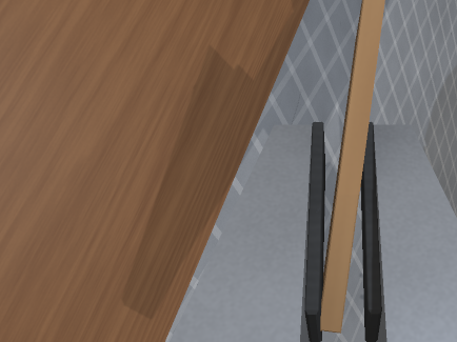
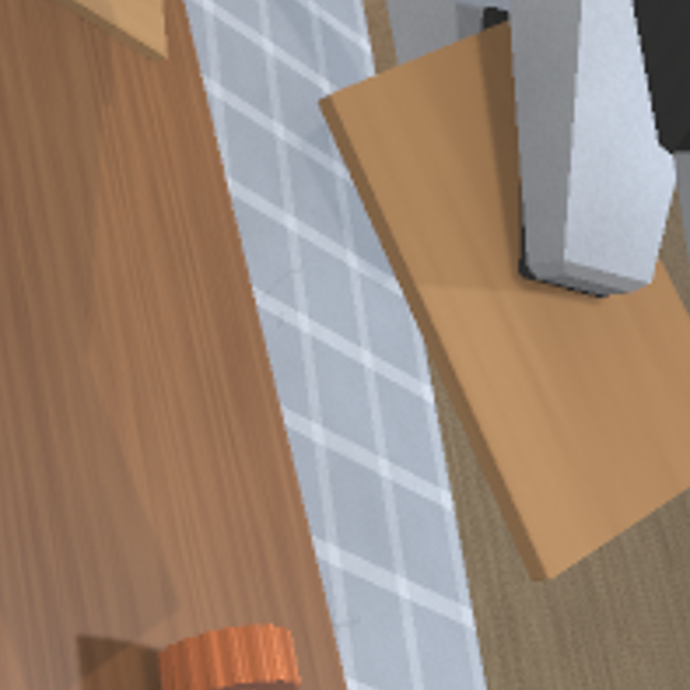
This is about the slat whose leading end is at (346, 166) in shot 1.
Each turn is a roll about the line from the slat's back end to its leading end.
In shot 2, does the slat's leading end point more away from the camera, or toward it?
toward
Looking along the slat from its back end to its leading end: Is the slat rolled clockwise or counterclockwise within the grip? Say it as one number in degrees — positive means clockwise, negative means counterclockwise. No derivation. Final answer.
+7.9
